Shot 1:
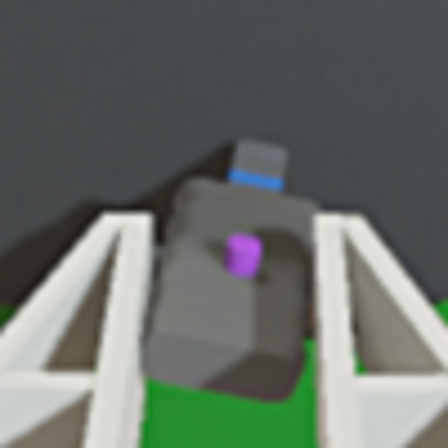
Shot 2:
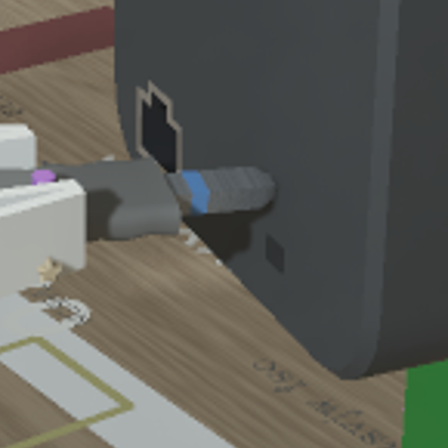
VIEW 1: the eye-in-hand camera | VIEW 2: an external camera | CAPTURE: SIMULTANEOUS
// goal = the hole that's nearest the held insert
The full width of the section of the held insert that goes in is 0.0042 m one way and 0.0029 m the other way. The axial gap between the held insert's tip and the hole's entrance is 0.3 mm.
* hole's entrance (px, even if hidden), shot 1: [271, 232]
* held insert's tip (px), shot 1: [261, 151]
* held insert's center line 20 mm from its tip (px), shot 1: [241, 250]
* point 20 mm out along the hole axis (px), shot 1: [272, 348]
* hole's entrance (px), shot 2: [274, 254]
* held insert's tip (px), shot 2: [271, 185]
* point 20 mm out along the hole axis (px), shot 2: [112, 284]
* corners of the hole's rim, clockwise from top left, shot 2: [266, 231], [284, 249], [283, 276], [265, 258]
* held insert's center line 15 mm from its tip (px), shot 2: [146, 197]
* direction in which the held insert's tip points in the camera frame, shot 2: [0.91, -0.09, 0.41]
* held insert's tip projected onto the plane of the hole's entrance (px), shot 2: [273, 185]
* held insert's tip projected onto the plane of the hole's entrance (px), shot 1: [261, 150]
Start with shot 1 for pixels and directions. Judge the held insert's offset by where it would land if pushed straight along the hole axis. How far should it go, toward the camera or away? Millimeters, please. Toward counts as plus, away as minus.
-8 mm
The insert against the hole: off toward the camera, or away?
toward the camera
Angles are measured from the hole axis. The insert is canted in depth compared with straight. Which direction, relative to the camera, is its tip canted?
Away from the camera
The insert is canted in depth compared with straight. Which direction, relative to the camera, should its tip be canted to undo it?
Toward the camera
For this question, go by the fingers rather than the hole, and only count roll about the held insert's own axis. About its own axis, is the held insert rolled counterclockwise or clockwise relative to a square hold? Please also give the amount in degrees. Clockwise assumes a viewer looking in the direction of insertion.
11° clockwise
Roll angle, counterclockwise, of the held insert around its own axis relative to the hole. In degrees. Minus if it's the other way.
-11
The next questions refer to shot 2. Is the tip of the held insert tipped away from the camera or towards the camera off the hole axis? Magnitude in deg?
2° towards
